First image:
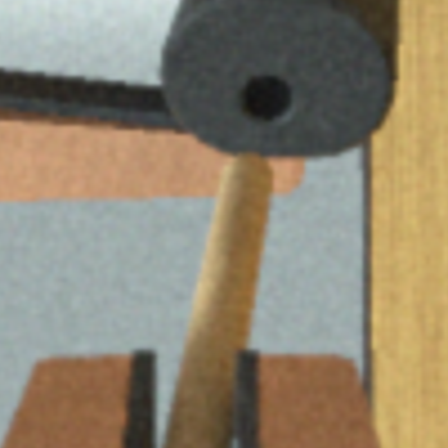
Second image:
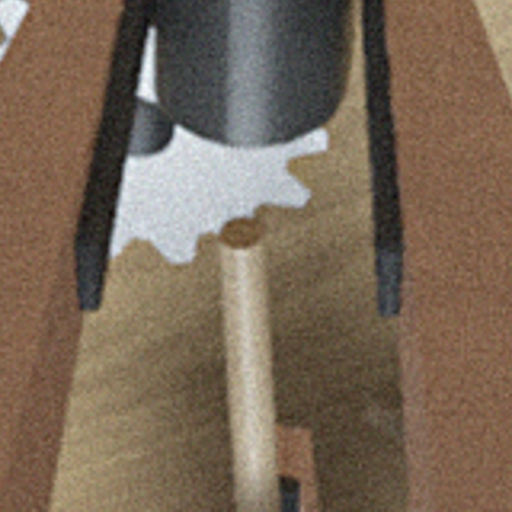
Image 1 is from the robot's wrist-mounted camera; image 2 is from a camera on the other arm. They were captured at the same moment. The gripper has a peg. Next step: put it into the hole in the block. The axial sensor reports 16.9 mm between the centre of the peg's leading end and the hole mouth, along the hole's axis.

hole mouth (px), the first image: (267, 100)
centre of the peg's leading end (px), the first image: (248, 177)
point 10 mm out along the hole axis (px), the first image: (256, 151)
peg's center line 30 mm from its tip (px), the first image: (212, 367)
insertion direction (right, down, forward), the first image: [0.12, -0.33, 0.94]
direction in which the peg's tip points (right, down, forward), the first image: [0.09, -0.26, 0.96]
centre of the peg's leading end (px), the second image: (241, 232)
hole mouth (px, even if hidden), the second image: (231, 76)
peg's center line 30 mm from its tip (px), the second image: (256, 478)
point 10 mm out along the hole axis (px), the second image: (229, 168)
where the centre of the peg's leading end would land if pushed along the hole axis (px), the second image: (245, 77)
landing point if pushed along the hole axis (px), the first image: (267, 88)
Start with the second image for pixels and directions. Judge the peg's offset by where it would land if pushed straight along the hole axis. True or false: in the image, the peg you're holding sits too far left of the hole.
False
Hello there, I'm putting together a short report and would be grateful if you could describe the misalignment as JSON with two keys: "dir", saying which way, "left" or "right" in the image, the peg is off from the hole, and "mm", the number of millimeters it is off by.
{"dir": "right", "mm": 1.3}
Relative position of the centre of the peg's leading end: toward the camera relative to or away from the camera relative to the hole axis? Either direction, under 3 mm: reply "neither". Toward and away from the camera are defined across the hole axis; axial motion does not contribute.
neither
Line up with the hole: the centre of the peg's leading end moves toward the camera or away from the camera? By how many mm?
away, 0.2 mm
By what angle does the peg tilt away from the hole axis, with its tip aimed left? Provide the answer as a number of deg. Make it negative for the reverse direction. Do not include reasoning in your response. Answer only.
4
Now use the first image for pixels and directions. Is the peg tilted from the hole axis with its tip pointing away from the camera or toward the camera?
away
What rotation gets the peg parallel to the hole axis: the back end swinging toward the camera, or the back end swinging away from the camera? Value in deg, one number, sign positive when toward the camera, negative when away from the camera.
-4
